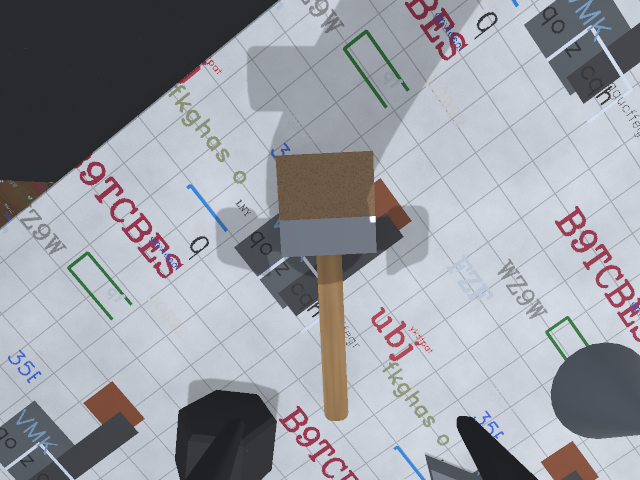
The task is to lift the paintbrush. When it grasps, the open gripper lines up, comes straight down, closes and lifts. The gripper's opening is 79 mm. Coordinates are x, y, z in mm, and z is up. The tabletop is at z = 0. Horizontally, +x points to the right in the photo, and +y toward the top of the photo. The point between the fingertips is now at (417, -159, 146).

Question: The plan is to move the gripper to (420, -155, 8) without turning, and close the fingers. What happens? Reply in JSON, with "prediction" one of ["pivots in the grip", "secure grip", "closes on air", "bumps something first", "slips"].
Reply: {"prediction": "secure grip"}

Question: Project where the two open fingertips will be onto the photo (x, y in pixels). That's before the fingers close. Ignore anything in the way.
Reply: (285, 305) and (393, 304)

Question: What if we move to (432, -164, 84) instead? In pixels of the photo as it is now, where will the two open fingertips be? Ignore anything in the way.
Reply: (294, 363) and (442, 362)

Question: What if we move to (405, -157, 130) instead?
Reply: (220, 398) and (412, 396)

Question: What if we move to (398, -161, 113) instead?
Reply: (215, 386) and (387, 385)

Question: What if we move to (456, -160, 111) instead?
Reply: (342, 381) and (513, 380)

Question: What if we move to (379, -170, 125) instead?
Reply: (166, 420) and (349, 418)

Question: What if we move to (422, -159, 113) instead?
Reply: (267, 381) and (440, 379)
